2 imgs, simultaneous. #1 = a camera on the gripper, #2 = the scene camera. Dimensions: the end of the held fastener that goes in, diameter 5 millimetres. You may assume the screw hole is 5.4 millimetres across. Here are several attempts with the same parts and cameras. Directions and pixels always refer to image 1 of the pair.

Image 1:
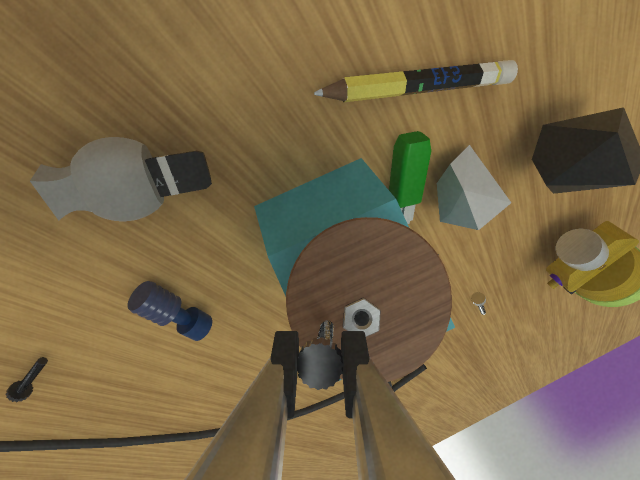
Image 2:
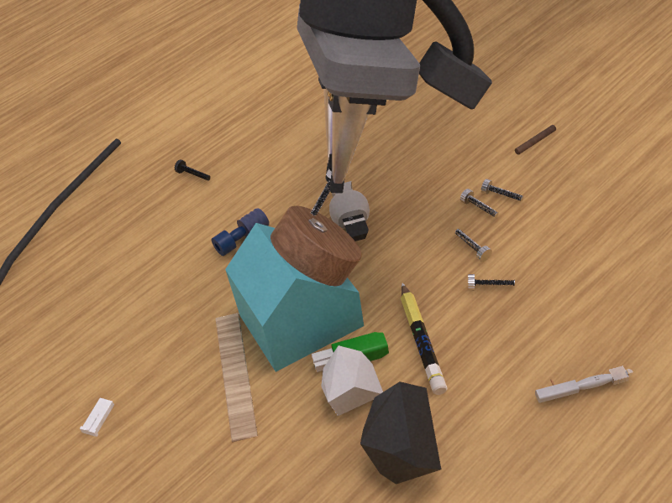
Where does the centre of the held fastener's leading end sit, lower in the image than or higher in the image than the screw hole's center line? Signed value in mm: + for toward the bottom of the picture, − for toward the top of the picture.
3
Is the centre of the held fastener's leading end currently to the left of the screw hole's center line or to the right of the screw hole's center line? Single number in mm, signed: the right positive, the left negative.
-12
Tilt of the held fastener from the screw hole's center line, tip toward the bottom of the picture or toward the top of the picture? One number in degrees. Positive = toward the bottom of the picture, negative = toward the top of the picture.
-3.3
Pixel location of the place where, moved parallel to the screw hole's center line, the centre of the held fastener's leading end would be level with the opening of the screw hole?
(327, 326)

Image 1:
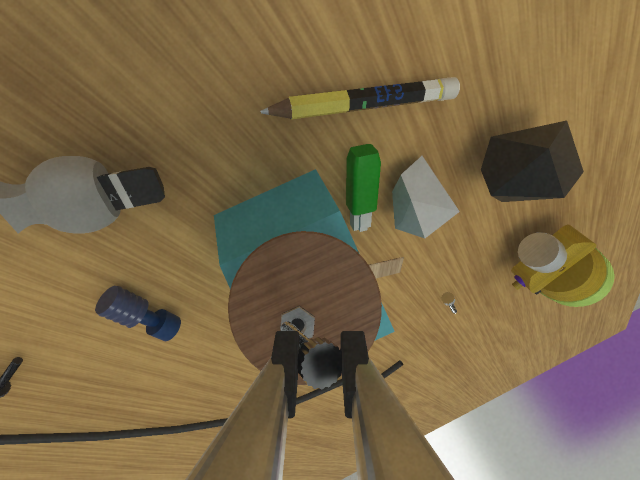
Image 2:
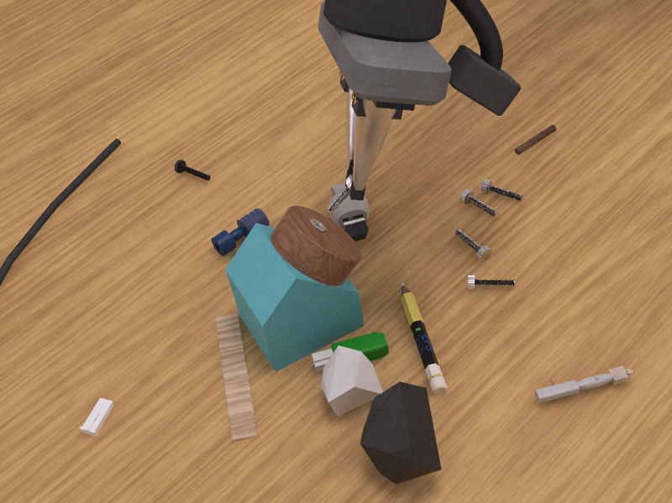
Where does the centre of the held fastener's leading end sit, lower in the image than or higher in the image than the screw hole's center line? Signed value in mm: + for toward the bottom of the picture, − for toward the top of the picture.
-2
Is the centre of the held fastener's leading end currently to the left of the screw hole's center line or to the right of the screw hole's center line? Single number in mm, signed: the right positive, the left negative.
-3
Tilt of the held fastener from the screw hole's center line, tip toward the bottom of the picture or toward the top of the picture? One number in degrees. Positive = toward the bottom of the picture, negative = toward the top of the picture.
-2.3
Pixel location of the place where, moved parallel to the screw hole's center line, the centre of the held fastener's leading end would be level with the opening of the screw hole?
(289, 320)

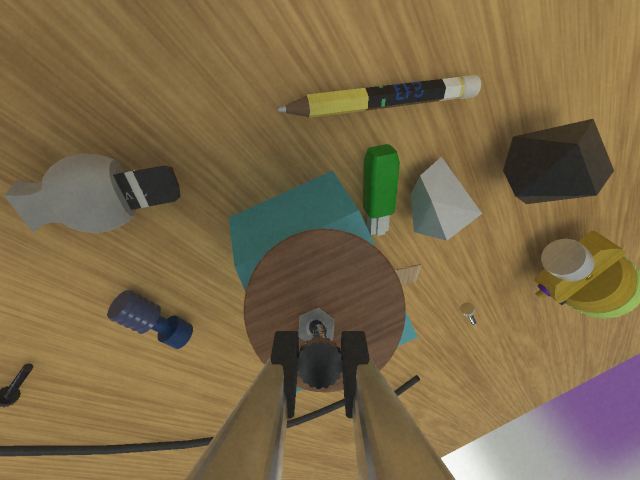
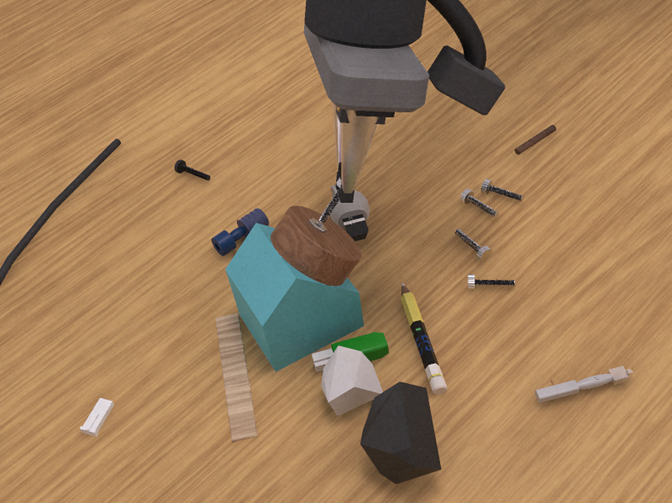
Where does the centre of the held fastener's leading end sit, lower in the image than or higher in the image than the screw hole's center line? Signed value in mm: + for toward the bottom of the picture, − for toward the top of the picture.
0
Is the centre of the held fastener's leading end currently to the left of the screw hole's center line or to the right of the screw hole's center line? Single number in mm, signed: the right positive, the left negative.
1
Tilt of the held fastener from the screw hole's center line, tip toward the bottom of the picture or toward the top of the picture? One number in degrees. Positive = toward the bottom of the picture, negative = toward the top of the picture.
-2.1
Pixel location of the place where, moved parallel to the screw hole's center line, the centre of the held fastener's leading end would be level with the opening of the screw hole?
(320, 328)

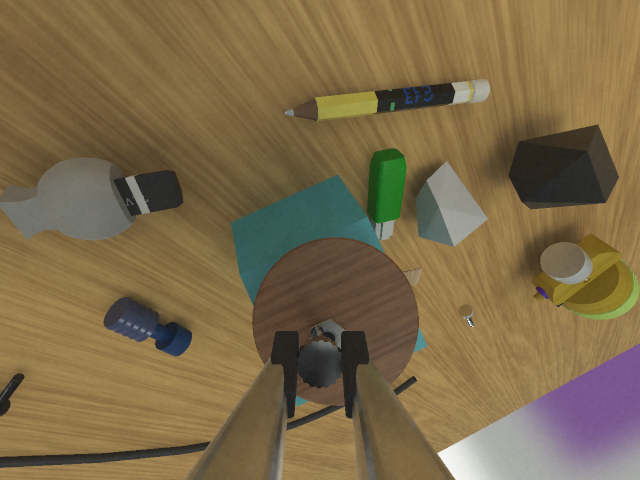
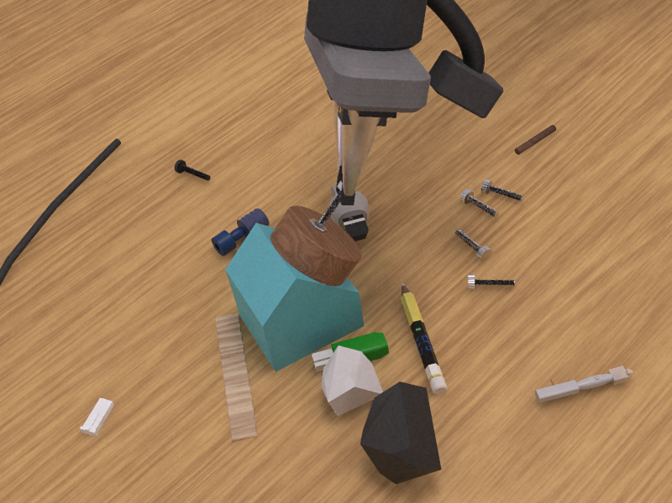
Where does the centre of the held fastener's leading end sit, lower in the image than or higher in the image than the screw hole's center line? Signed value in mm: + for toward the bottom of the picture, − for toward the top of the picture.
-3
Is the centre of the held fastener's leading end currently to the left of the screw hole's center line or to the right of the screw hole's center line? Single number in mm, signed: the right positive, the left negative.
-4
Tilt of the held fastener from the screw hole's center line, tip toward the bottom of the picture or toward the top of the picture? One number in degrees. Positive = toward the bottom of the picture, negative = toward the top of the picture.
-0.1
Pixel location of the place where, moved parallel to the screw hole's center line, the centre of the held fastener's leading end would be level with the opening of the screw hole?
(317, 332)

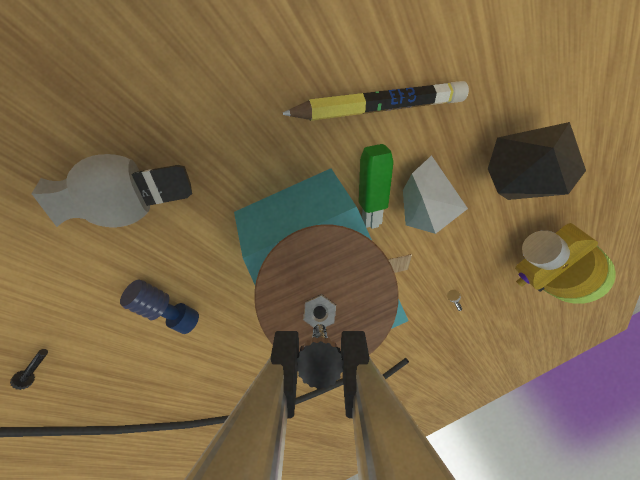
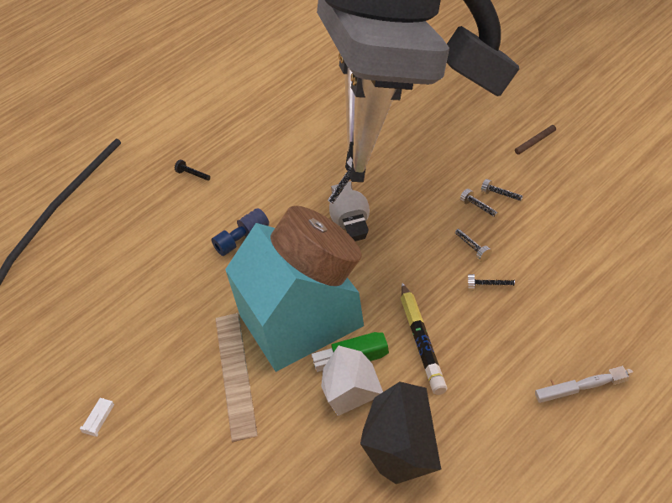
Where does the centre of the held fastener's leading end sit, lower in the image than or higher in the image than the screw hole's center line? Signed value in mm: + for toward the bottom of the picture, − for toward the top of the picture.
2
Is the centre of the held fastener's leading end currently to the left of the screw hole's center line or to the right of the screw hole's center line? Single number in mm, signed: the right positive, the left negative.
0
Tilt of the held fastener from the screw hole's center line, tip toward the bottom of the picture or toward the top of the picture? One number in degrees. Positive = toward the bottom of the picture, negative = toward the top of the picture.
0.0
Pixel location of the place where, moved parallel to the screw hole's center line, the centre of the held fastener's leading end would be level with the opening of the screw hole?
(319, 318)

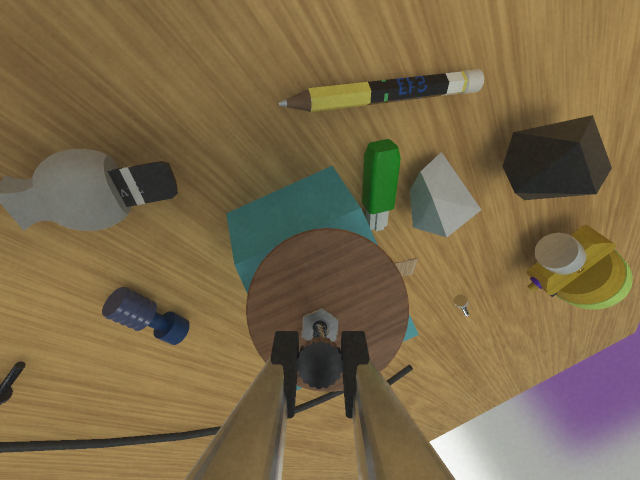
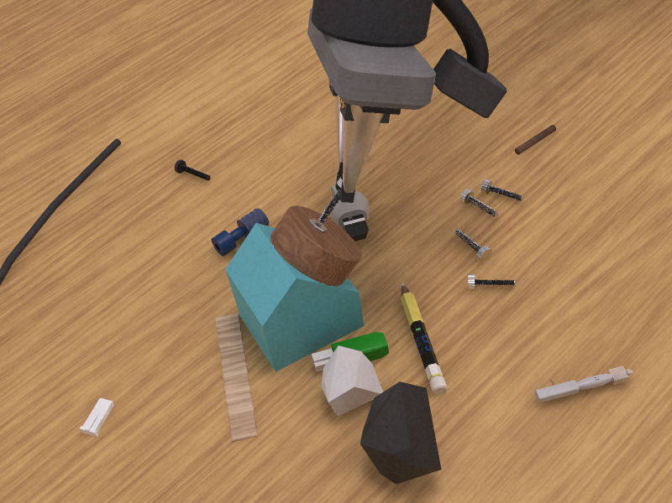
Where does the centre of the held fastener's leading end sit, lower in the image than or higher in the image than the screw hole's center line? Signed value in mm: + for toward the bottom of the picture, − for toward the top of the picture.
0
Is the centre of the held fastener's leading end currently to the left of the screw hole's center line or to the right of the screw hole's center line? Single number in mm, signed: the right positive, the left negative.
0
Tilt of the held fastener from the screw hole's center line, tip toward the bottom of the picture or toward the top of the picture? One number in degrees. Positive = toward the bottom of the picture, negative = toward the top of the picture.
0.0
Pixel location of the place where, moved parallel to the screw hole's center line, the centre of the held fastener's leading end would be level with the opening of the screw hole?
(319, 328)
